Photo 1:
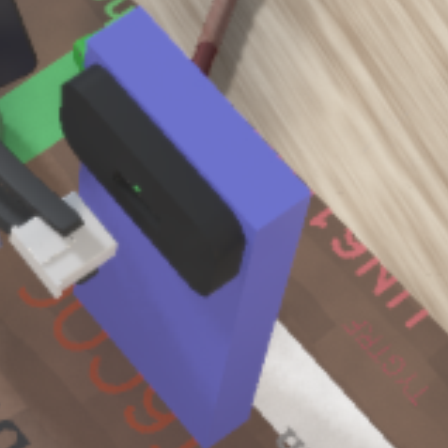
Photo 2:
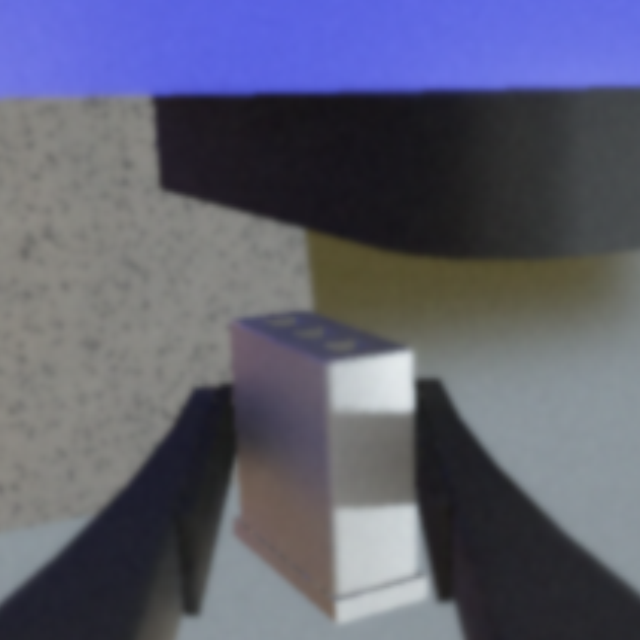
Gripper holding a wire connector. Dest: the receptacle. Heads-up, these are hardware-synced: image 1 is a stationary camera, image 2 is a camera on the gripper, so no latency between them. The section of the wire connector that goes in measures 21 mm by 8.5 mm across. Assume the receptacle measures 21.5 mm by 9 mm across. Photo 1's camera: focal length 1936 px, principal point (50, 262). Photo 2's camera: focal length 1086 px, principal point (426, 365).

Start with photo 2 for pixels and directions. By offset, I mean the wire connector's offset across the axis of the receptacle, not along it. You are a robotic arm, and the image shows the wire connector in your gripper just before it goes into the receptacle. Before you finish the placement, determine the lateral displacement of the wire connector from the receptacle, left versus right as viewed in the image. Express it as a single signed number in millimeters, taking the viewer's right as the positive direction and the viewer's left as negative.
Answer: -7.0 mm
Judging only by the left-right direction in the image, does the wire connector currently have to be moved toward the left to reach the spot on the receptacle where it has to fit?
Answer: No
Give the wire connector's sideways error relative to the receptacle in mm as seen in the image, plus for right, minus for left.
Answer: -7.0 mm
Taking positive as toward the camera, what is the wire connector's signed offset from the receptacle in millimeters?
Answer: +9.2 mm
